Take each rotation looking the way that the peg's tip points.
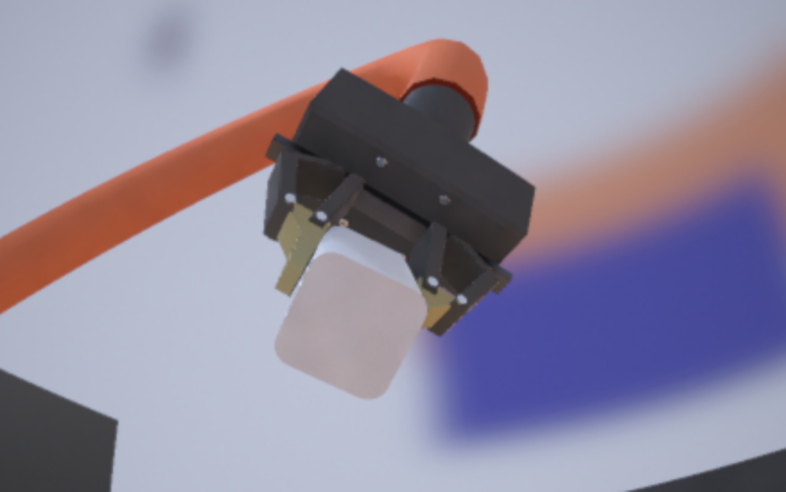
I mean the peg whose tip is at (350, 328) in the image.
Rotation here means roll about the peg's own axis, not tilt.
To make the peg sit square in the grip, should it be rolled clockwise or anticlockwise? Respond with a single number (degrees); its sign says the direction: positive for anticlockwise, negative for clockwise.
4
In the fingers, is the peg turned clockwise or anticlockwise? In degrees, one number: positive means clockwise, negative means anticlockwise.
4
